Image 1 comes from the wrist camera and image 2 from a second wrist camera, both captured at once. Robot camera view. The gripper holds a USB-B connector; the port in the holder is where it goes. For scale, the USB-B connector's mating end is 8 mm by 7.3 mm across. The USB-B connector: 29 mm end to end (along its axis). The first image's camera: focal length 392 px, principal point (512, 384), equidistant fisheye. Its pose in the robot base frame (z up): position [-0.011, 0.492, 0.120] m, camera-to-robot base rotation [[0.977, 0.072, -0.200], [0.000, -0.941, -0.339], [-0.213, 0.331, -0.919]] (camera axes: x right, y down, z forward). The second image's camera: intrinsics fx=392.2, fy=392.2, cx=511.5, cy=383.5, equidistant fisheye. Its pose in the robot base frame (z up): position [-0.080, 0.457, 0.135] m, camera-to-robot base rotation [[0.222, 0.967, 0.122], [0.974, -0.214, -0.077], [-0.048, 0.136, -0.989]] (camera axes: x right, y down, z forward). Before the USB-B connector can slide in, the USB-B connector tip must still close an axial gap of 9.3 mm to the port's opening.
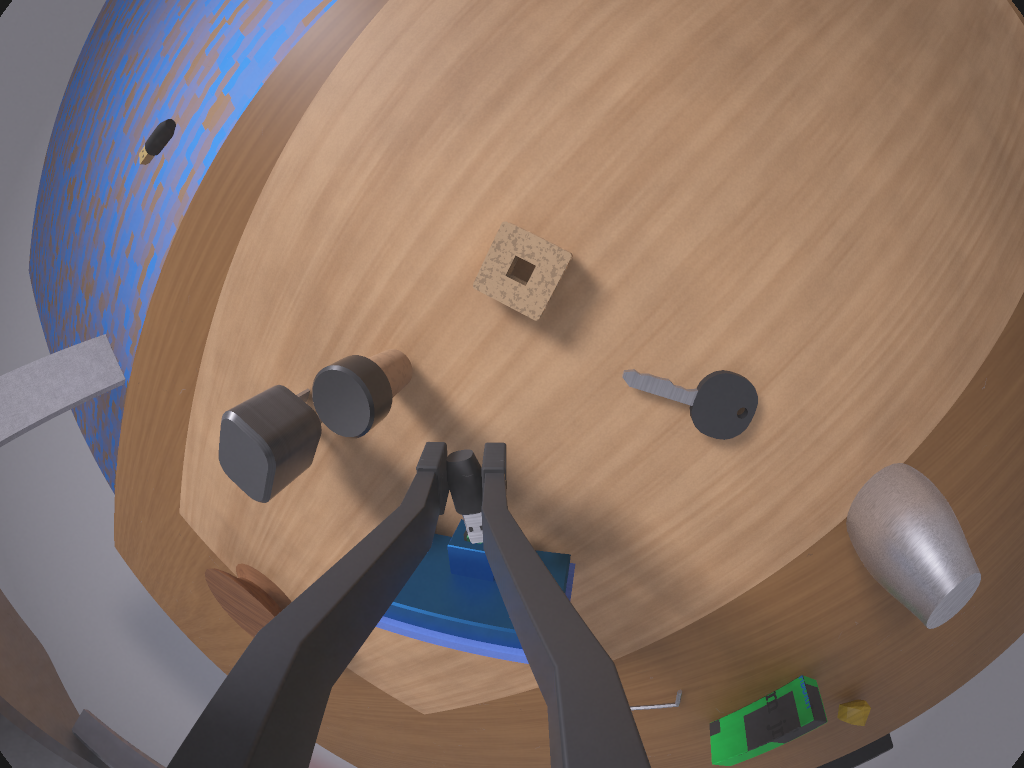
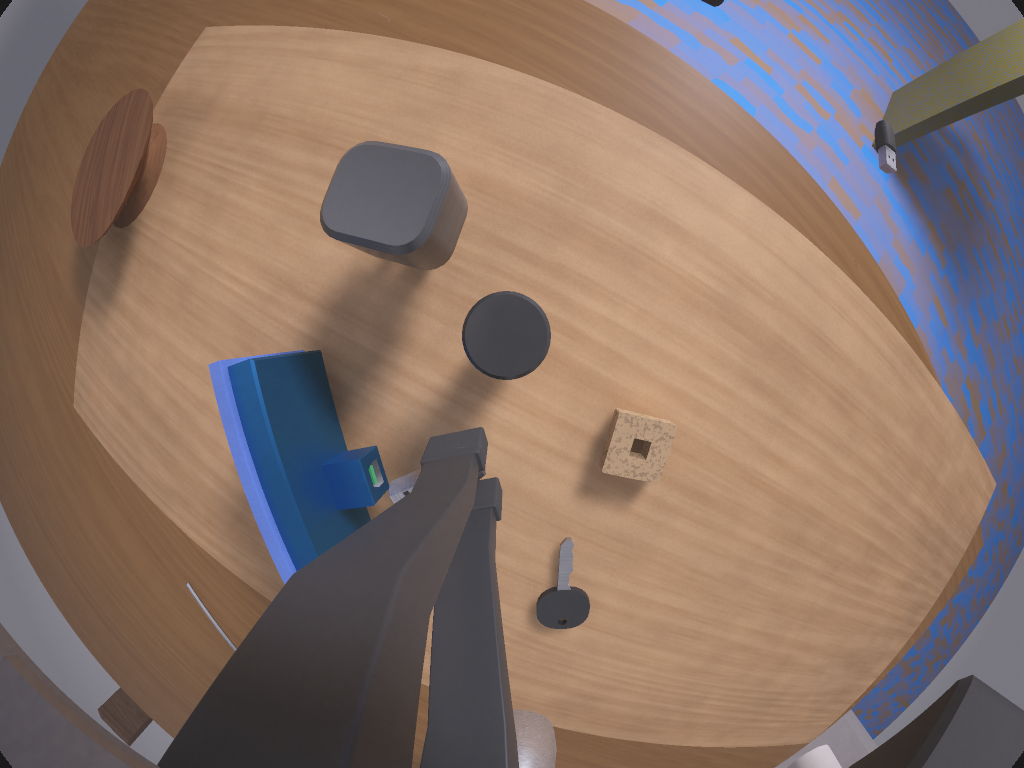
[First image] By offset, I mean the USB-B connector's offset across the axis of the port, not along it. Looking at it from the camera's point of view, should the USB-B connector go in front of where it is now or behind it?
behind
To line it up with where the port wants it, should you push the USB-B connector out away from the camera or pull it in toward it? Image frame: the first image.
Push out
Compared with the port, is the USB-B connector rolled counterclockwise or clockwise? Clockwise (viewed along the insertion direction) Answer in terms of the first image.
Counterclockwise
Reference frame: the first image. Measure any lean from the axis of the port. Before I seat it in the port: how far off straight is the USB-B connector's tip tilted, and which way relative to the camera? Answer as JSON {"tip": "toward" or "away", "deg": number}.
{"tip": "toward", "deg": 8}
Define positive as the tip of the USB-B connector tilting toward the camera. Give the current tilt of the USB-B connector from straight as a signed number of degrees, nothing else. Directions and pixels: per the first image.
8
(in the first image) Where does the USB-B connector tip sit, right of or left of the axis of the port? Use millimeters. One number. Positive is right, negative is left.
2
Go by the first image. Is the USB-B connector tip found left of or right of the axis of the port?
Right
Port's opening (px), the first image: (475, 535)
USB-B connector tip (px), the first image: (481, 536)
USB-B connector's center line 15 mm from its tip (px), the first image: (470, 497)
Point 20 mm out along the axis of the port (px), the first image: (472, 490)
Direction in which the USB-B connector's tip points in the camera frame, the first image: [0.19, 0.96, 0.23]
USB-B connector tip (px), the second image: (395, 497)
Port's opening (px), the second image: (375, 474)
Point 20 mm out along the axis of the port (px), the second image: (430, 465)
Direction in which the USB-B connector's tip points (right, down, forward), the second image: [-0.91, 0.42, 0.03]
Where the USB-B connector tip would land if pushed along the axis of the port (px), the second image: (369, 500)
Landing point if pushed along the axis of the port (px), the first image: (482, 556)
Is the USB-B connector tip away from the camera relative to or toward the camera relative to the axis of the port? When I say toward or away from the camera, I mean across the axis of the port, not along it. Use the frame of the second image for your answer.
Toward
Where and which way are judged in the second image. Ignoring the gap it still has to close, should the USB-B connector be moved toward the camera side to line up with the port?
No
